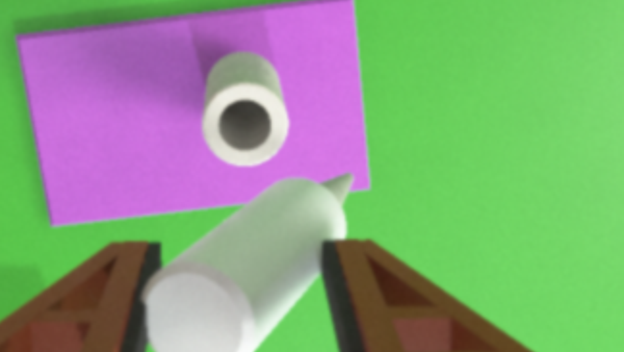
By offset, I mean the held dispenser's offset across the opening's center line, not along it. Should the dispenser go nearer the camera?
Yes
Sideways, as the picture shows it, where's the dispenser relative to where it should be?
Too far right
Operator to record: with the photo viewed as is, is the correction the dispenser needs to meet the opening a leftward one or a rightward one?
Leftward
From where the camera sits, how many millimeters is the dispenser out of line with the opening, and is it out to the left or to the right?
15.3 mm, to the right
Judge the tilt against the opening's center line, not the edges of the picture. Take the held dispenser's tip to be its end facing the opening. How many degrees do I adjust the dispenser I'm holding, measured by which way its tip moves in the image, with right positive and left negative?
-20°
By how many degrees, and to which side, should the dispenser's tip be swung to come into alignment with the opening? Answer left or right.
20 degrees, left
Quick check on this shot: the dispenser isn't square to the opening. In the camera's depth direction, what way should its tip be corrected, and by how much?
Toward the camera, 7°
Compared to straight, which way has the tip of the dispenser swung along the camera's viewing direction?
Away from the camera
